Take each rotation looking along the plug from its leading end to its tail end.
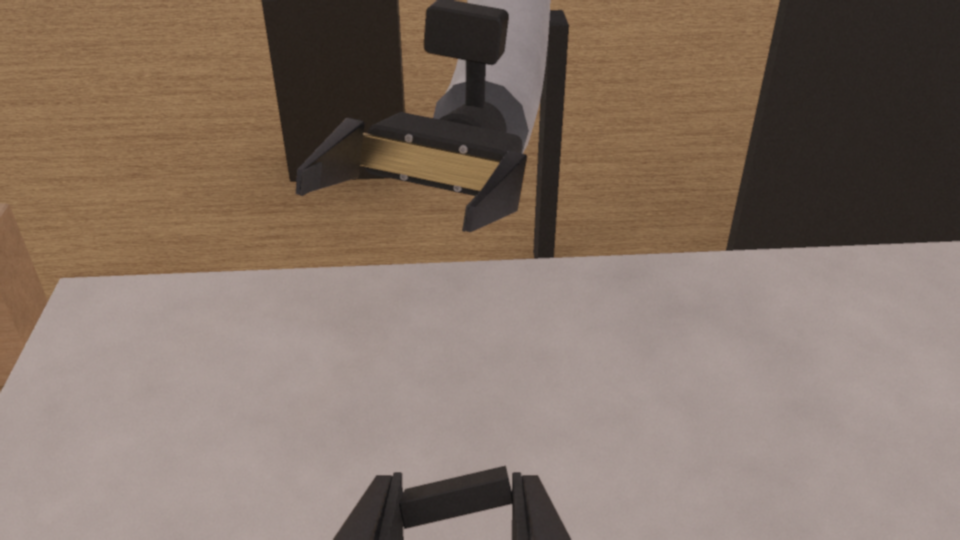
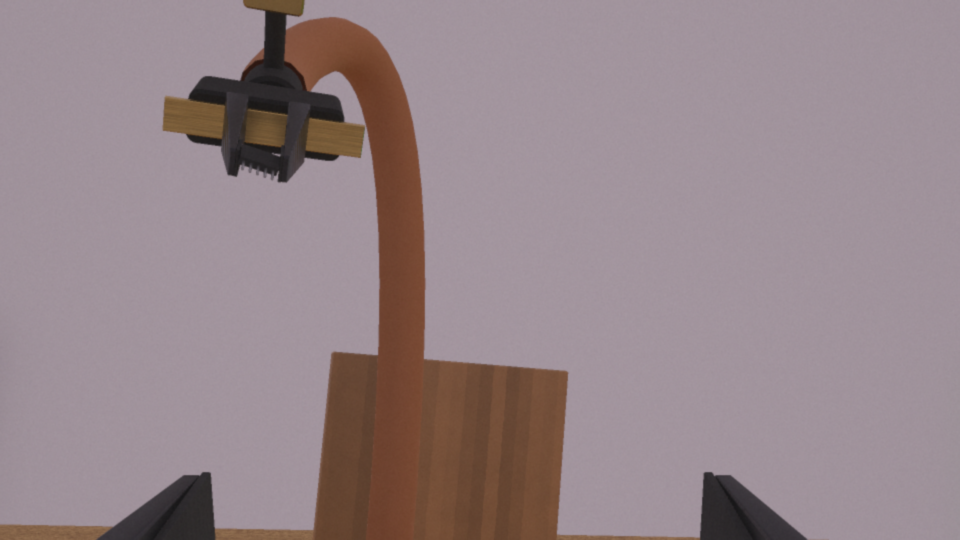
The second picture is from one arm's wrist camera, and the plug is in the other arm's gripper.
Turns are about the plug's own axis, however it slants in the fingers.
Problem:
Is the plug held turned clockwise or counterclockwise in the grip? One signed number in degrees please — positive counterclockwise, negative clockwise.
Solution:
-13

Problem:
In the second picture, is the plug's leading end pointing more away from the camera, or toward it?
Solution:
toward
